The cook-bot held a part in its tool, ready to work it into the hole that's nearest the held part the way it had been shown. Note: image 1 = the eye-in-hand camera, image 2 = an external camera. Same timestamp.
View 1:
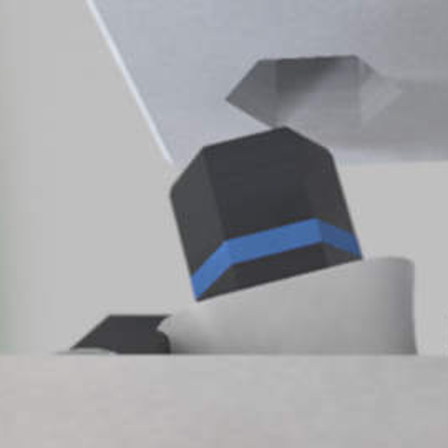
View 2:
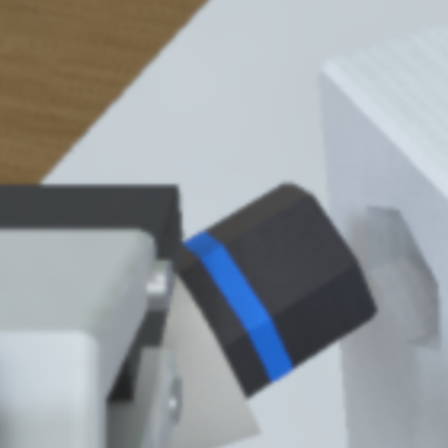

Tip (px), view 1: [249, 167]
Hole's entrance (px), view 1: [313, 96]
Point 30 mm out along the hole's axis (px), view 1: [316, 346]
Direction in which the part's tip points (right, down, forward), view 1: [-0.26, -0.94, 0.22]
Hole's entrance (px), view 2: [403, 277]
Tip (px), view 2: [334, 245]
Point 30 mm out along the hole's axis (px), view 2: [164, 375]
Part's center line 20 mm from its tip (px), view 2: [180, 341]
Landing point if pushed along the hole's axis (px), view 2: [394, 222]
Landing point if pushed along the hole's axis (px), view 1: [248, 104]
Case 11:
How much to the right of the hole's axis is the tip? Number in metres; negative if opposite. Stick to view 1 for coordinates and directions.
-0.0075
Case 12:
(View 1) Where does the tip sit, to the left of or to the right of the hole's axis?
Left
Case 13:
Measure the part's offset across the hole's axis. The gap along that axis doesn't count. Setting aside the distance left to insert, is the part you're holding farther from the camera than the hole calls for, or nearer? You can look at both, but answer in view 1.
Farther
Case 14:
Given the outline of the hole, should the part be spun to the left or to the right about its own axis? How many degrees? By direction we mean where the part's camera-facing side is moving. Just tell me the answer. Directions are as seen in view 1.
Left, 4°
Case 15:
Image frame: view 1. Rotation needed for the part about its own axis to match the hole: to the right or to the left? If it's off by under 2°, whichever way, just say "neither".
Left
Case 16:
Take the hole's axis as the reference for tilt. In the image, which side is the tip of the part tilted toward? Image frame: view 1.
Left
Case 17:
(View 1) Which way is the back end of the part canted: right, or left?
It's canted right.
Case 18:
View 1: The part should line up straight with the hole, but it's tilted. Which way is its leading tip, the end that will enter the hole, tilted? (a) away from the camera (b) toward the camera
a
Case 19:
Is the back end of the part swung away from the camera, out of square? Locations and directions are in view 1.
No
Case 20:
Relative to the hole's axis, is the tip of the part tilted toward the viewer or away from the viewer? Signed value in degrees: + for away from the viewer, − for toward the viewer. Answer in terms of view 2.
-9
